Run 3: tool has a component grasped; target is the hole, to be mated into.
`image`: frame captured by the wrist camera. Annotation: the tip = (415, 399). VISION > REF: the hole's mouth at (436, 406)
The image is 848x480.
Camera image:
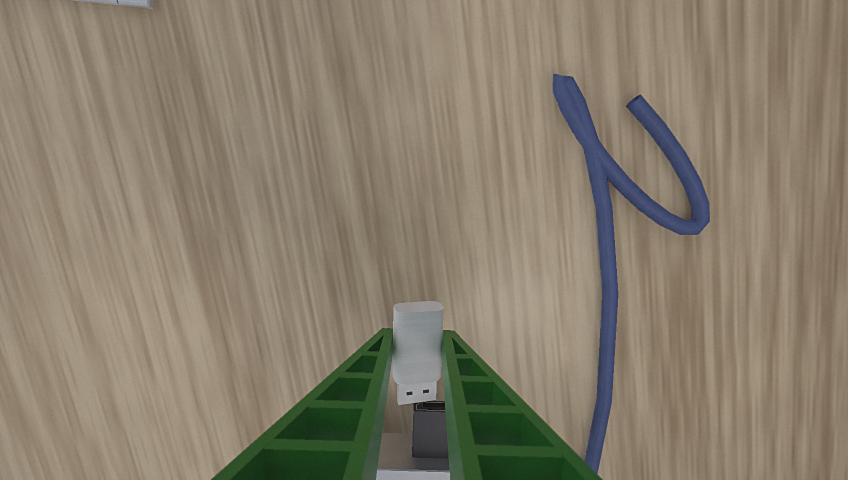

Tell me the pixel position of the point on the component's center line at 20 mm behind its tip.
(417, 349)

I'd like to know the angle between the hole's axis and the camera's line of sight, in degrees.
59

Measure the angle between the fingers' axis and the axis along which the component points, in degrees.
88

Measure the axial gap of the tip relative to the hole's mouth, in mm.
2

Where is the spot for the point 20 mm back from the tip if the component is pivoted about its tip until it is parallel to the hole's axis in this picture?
(417, 348)

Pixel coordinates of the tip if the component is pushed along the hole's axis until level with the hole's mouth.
(415, 404)

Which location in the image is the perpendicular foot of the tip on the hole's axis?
(436, 401)

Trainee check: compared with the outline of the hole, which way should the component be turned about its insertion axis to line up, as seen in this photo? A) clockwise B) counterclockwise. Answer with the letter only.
A

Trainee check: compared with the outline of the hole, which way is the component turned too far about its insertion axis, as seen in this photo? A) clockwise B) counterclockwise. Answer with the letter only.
B
